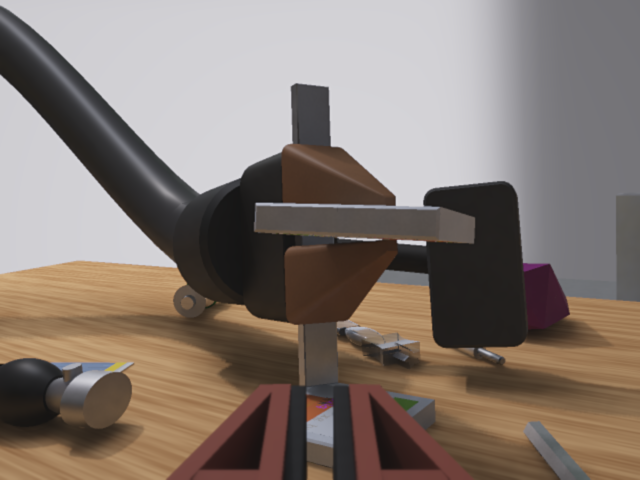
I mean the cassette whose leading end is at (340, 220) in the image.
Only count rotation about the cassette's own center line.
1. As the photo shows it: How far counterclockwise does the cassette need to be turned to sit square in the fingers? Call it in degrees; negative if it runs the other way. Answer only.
+5

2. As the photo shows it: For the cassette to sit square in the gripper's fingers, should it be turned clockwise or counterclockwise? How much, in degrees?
Counterclockwise, 5 degrees

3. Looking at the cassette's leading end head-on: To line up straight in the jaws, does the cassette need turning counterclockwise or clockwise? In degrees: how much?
Counterclockwise, 5 degrees

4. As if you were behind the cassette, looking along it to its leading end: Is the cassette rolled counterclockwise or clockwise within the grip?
Counterclockwise
